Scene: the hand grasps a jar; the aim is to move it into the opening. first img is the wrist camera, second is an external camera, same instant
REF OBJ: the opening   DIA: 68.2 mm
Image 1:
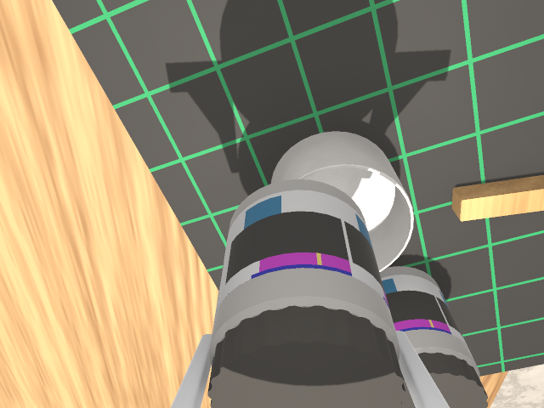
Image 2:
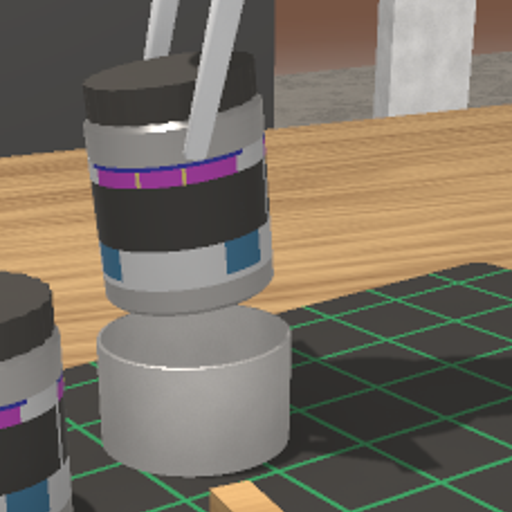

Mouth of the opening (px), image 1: x=340, y=230
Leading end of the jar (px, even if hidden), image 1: x=297, y=234
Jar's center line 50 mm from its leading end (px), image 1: x=301, y=321
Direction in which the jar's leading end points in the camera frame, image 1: [0.02, -0.59, 0.81]
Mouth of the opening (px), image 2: x=192, y=333
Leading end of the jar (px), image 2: x=189, y=287
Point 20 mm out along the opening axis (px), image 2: x=191, y=280
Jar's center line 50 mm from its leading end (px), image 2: x=176, y=155
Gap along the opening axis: 10.2 mm
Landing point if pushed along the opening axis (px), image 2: x=189, y=313
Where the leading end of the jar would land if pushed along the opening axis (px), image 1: x=296, y=222

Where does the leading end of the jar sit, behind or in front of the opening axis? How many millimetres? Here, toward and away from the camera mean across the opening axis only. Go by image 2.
Behind, 22.4 mm

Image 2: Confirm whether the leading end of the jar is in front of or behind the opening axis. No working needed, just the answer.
Behind

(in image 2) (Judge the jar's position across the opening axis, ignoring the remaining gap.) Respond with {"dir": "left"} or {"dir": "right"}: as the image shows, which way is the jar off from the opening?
{"dir": "left"}

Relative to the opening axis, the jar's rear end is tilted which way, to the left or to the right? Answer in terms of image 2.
Left

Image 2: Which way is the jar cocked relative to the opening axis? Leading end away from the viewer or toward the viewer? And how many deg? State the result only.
Away, 1.2 degrees

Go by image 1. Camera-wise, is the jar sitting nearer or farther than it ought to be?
nearer

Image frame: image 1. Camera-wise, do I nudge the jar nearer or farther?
farther
